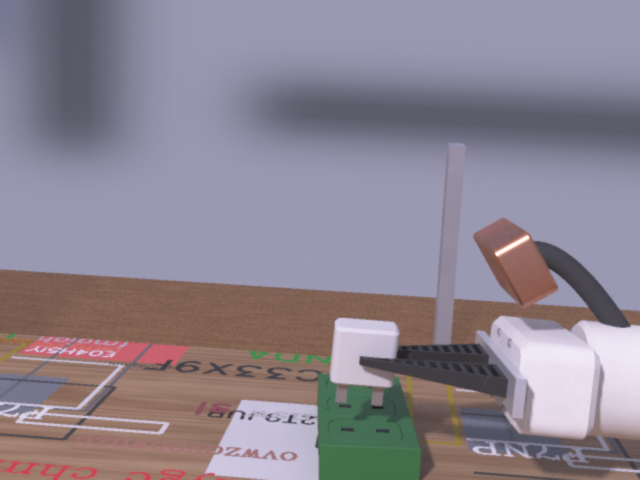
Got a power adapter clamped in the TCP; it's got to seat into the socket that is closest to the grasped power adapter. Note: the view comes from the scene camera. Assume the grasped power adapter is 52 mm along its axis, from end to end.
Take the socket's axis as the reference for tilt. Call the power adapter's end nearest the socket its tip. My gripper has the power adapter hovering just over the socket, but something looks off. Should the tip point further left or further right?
Further right.
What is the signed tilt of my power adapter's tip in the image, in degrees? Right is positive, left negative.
-2.8°
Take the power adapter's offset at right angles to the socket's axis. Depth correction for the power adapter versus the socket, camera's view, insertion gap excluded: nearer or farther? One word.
farther
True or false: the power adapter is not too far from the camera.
True
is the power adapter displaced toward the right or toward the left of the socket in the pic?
toward the left
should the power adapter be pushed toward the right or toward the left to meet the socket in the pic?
toward the right
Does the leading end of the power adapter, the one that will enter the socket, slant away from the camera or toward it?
away
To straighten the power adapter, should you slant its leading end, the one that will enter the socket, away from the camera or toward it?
toward
